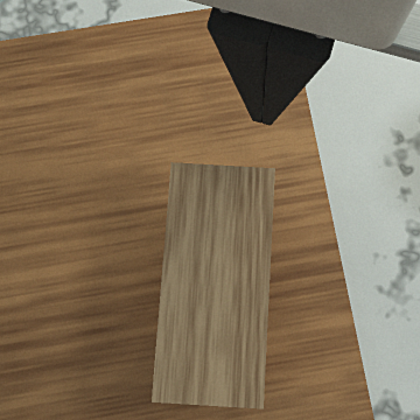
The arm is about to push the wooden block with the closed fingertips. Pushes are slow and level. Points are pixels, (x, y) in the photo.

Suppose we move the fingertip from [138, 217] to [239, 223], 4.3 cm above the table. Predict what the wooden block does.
It slides, and turns clockwise by about 35° (seen from above).
